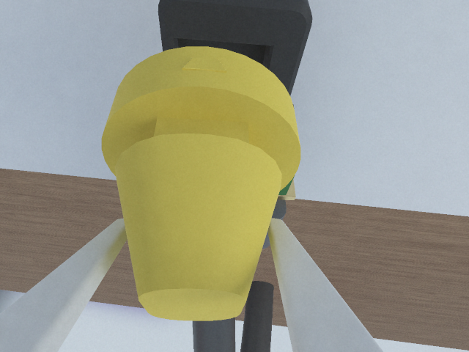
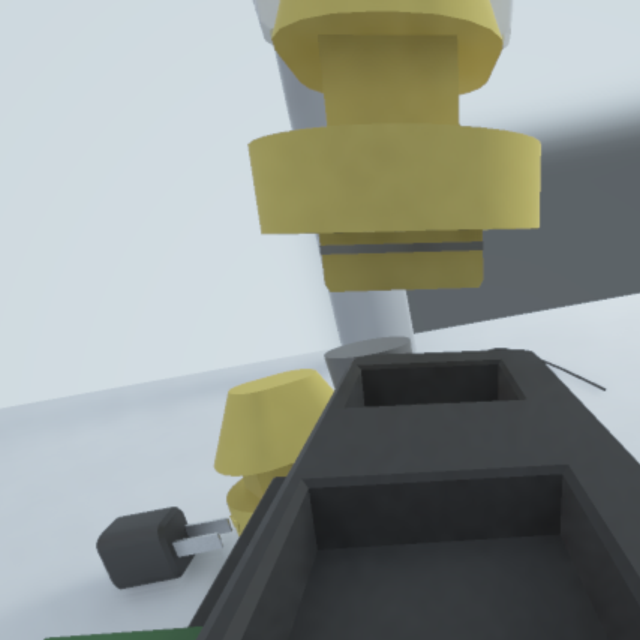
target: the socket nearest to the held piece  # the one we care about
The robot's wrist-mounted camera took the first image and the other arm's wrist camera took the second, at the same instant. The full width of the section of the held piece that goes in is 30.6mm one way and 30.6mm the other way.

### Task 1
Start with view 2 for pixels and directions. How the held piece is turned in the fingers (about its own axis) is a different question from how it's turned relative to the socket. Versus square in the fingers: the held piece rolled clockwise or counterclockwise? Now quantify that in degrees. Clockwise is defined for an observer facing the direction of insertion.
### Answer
Clockwise, 4.2°

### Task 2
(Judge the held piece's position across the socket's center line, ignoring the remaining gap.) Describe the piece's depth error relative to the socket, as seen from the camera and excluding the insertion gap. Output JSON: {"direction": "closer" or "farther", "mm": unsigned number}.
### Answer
{"direction": "farther", "mm": 6.5}

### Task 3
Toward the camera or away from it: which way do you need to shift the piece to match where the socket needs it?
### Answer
Toward

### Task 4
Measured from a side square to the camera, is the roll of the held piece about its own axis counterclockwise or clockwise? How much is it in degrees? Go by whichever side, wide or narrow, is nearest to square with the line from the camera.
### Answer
Clockwise, 1.4°

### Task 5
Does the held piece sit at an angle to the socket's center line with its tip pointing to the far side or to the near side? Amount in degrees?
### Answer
0.0°
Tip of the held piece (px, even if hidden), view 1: [207, 105]
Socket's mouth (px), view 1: [220, 83]
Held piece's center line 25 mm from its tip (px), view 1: [203, 162]
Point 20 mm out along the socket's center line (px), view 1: [219, 118]
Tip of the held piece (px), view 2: [406, 283]
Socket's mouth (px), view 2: [431, 380]
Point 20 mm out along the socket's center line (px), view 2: [426, 287]
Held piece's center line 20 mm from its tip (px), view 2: [400, 183]
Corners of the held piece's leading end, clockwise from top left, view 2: [330, 292], [347, 280], [467, 276], [479, 287]
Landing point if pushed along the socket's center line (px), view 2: [412, 374]
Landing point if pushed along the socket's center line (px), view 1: [210, 68]
